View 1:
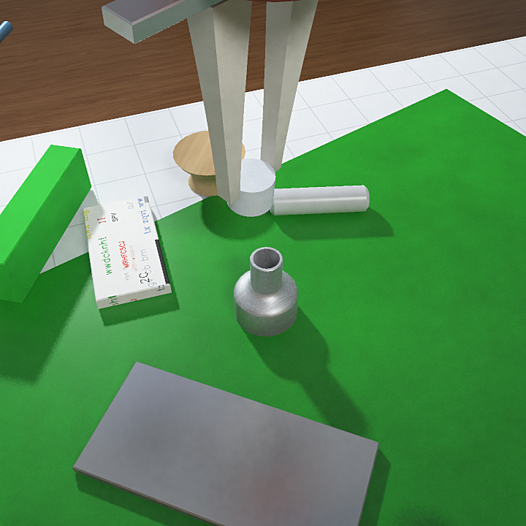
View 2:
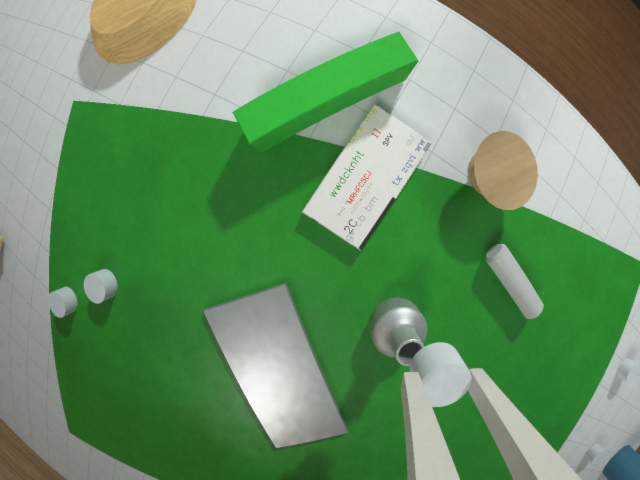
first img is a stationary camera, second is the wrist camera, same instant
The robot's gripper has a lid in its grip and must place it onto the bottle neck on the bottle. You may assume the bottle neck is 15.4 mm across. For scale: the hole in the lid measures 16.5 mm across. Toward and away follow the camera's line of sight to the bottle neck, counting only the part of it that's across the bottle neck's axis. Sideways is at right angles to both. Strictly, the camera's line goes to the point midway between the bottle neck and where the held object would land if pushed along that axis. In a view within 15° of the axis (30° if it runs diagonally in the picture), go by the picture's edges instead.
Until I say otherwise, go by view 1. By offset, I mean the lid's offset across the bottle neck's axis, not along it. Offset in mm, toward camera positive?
-8.1 mm
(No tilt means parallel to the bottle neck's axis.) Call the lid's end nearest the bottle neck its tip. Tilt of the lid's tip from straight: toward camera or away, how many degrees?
Away, 4°
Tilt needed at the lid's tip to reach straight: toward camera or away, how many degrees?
Toward, 4°
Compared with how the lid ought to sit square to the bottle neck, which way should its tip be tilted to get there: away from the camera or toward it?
Toward it
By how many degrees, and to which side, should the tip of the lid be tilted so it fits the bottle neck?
3° to the right
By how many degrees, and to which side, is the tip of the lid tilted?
3° to the left
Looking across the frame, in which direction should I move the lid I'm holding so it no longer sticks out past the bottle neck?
To the right.
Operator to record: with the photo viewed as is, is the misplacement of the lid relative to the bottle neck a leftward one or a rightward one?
Leftward
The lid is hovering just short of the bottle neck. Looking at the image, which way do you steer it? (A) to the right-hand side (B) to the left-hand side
A
